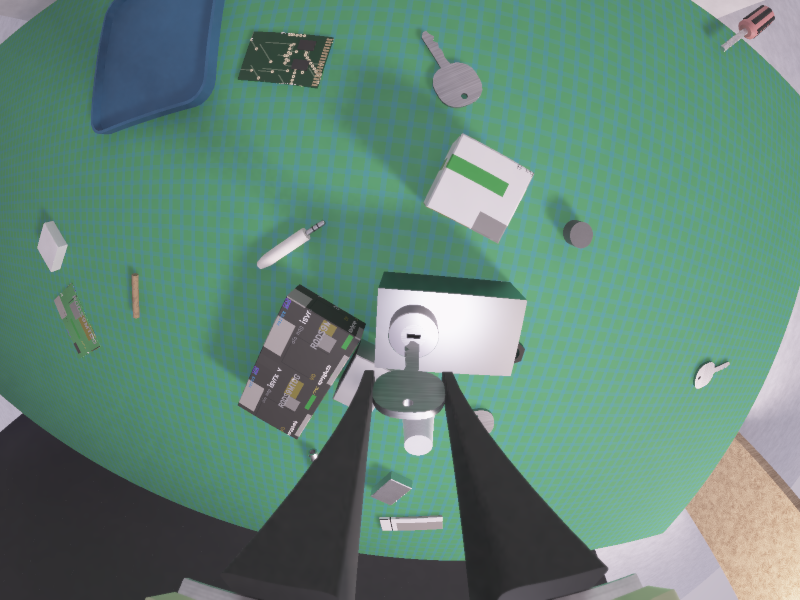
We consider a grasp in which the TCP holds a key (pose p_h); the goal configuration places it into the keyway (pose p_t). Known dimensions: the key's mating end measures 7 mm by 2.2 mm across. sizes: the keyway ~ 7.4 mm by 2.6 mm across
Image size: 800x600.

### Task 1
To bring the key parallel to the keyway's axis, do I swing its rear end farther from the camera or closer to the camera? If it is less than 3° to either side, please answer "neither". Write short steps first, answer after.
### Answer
If it were straight, the key would be seen about 26° from end-on
It's seen about 28° from end-on
Its rear end leans 28 - 26 = 2° farther from the camera, so its tip points closer to the camera
Answer: neither
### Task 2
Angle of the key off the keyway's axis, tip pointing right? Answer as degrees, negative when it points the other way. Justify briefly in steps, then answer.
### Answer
Tip at (412, 343)
50 mm back along its center line: (407, 407)
If it were straight, that would be at (411, 404)
The difference has a component of 3.3 px left
At about 2.77 px/mm, that's 3.3 / 2.77 = 1.2 mm
Its rear end leans asin(1.2 / 50) = 1° that way, so its tip points right
Answer: 1
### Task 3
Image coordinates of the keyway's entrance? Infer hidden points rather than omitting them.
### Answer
(413, 336)
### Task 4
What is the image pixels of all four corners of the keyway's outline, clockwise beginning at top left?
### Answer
(406, 333), (421, 334), (420, 339), (406, 338)
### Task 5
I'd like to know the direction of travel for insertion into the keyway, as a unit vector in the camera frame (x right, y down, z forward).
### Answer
[0.04, -0.33, 0.94]
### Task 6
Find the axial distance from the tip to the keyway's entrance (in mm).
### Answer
7.5
